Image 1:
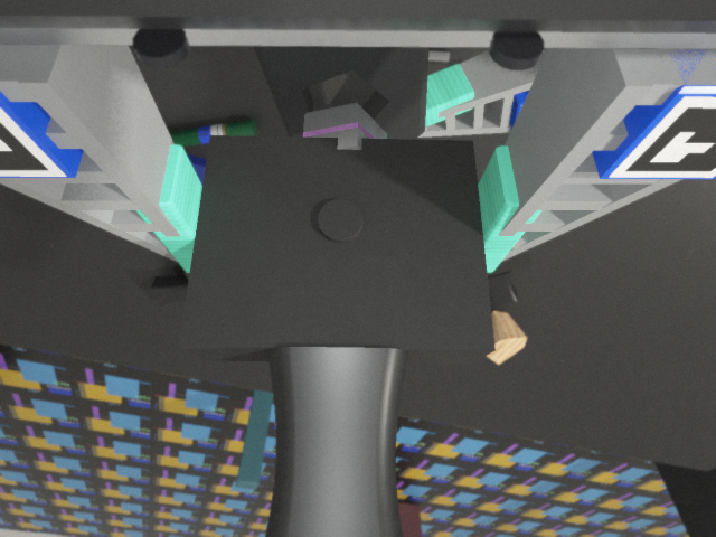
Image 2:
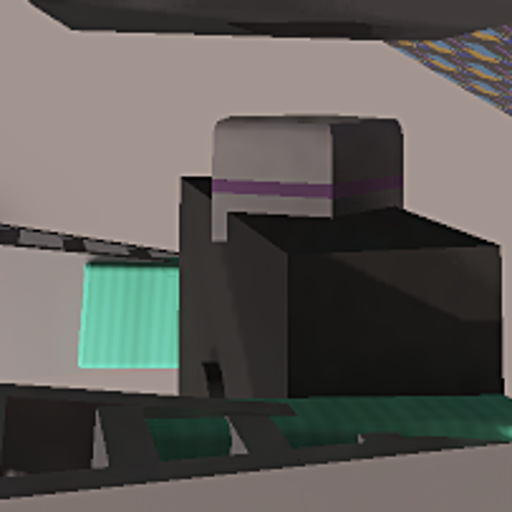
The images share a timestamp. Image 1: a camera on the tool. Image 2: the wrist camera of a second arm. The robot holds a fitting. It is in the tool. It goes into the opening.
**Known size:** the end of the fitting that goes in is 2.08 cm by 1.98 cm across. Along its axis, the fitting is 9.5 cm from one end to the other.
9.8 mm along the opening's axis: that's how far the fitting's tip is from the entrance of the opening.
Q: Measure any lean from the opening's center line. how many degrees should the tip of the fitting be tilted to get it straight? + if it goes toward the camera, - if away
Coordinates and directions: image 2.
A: -2°

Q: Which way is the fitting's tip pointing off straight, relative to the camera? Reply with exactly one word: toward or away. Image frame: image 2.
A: toward

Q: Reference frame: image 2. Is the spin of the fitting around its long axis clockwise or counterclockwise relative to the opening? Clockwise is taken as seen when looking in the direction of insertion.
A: clockwise

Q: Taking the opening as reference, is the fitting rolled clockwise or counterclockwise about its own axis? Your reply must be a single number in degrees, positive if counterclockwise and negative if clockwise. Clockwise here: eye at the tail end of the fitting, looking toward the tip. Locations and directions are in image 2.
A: -8

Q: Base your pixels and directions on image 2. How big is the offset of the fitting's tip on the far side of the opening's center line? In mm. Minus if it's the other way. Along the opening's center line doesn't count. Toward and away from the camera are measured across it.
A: -0.3

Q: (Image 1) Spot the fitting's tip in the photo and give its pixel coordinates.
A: [342, 130]

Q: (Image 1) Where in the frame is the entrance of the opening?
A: [343, 106]

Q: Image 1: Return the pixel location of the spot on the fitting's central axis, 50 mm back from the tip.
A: [338, 331]

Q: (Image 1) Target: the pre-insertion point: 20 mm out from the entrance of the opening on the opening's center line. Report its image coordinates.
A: [344, 170]

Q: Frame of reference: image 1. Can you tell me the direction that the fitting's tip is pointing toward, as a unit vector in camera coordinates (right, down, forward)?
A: [0.01, -0.94, 0.35]

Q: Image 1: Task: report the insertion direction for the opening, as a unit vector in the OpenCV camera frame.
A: [-0.01, -0.92, 0.38]

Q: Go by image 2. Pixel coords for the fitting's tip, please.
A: [301, 118]

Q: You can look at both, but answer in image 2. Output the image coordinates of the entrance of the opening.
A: [326, 29]

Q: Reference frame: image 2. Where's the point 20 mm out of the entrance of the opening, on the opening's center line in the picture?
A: [322, 214]

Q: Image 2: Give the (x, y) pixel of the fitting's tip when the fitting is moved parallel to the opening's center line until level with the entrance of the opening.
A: [303, 28]

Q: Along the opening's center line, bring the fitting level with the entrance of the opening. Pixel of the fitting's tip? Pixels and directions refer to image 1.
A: [342, 99]

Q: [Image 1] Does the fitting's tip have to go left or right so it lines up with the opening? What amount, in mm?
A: right, 0.3 mm
